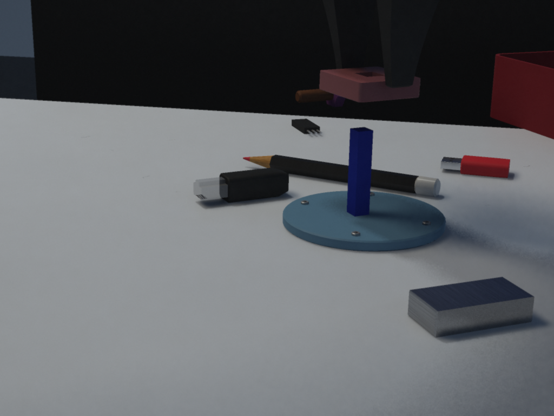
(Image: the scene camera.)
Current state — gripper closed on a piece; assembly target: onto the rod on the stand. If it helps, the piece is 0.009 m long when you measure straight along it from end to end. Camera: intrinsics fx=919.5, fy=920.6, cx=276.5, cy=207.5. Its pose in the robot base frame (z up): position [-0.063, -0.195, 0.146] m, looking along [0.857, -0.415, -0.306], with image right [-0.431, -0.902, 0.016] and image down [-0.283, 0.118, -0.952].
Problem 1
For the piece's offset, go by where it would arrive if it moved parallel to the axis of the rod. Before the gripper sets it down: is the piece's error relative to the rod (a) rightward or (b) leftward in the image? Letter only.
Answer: a
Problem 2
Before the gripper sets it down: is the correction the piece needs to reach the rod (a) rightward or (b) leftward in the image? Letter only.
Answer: b
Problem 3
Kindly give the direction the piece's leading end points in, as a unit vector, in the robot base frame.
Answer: [0.01, 0.01, -1.00]
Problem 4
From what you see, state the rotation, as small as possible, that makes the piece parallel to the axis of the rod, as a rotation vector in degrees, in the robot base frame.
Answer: [-1, 1, 0]
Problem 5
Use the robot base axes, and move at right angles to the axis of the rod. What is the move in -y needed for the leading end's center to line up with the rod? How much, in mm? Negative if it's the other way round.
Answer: -2.7
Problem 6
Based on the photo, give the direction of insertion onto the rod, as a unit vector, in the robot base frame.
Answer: [0.00, 0.00, -1.00]
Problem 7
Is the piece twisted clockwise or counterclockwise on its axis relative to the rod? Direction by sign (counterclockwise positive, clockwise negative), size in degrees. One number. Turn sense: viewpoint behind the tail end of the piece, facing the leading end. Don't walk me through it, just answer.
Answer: 4.6
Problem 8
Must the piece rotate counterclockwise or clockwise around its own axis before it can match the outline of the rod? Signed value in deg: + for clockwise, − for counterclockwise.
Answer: 4.6
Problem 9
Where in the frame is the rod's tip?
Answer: [361, 129]
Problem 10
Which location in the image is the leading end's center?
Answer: [368, 93]
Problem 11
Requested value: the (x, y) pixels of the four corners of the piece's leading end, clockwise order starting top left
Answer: [317, 88], [376, 84], [420, 97], [359, 102]
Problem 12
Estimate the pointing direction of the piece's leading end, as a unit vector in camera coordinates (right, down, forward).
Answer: [-0.03, 0.95, 0.31]
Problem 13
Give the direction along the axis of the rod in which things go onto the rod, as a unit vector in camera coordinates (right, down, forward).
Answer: [-0.02, 0.95, 0.31]
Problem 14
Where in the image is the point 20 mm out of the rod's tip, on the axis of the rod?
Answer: [363, 87]
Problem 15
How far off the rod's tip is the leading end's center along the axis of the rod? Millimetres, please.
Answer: 17.4 mm
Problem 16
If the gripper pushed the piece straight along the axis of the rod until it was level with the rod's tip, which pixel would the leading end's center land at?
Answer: [366, 129]
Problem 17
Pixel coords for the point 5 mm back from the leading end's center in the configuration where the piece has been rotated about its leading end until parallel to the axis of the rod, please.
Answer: [369, 82]
